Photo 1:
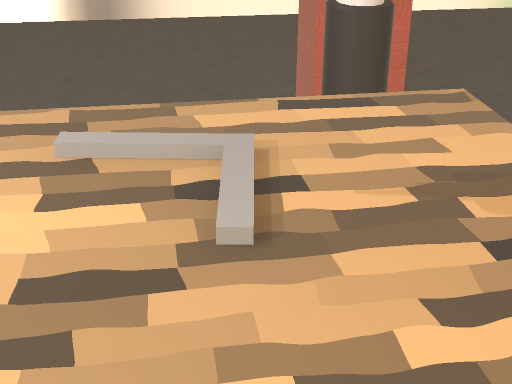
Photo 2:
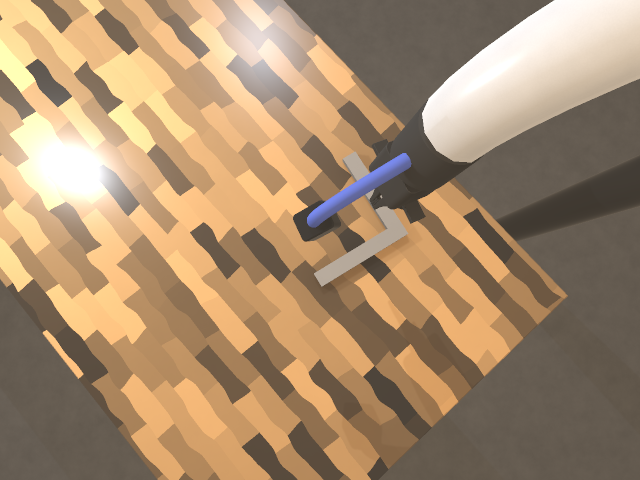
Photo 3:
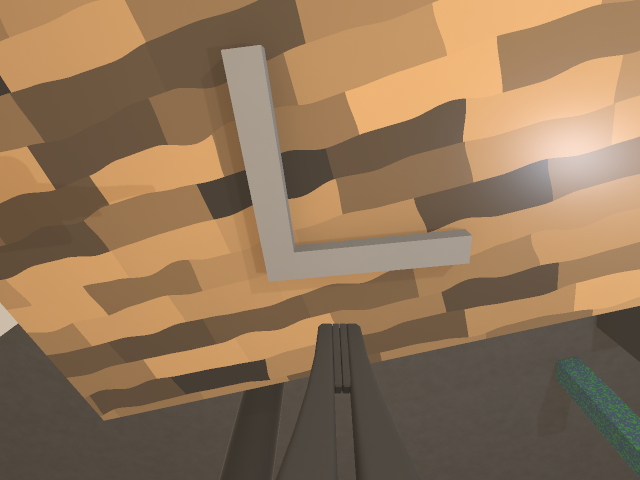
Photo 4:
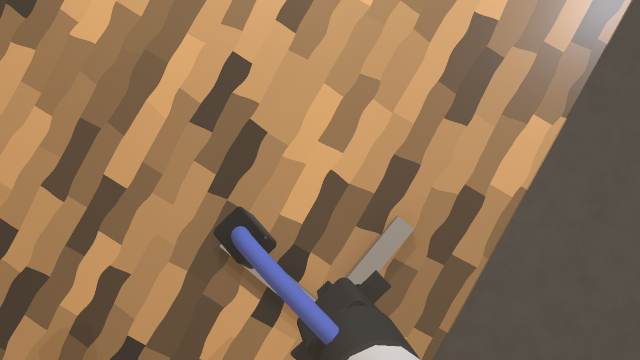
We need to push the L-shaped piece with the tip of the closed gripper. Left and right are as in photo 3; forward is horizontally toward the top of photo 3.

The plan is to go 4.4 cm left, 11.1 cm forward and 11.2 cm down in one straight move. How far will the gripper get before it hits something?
All the way
